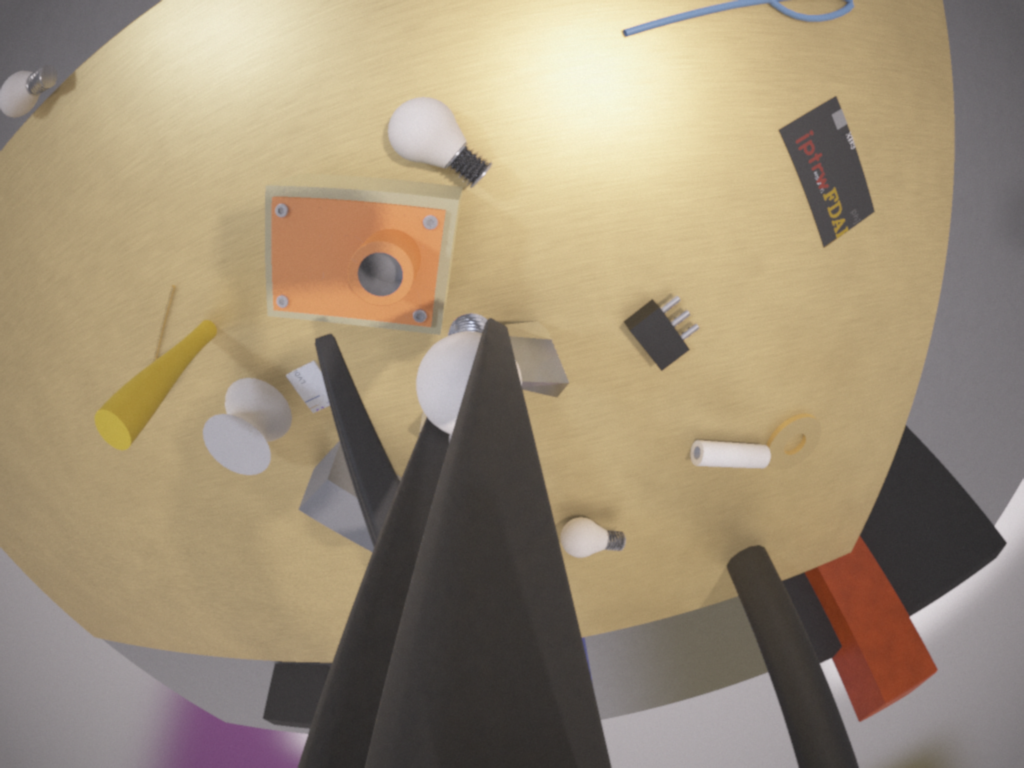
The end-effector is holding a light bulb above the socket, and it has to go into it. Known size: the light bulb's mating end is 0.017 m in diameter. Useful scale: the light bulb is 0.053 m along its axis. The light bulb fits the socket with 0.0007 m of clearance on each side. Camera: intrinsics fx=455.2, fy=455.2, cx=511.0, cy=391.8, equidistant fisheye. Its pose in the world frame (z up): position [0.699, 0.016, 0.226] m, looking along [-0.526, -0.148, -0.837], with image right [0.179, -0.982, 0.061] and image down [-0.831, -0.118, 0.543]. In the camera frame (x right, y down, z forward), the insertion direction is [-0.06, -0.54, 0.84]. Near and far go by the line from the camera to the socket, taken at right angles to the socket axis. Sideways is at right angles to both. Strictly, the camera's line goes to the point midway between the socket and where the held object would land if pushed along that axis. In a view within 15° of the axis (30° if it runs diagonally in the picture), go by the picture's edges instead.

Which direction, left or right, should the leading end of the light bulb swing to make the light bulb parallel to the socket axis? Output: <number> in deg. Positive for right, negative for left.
0
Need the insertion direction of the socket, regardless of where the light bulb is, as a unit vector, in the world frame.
[0.00, 0.00, -1.00]
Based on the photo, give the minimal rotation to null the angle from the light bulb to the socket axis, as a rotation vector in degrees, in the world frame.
[0, 0, 0]
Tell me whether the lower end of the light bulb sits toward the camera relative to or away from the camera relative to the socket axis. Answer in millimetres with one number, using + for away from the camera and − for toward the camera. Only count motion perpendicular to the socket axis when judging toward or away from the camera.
6.9
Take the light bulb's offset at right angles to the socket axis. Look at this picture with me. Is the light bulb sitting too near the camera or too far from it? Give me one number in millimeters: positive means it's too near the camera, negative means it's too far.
-6.9 mm
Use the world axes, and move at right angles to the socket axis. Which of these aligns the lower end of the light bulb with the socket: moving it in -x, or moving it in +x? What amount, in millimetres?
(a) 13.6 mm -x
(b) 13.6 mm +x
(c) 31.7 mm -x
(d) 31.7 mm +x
b
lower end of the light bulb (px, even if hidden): [470, 332]
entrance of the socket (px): [380, 274]
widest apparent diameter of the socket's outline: 46 px
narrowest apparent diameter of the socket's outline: 43 px
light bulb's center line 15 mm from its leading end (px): [470, 351]
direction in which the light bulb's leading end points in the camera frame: [-0.06, -0.54, 0.84]
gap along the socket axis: 13.8 mm
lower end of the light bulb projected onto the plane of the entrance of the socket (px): [471, 317]
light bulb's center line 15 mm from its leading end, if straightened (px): [470, 351]
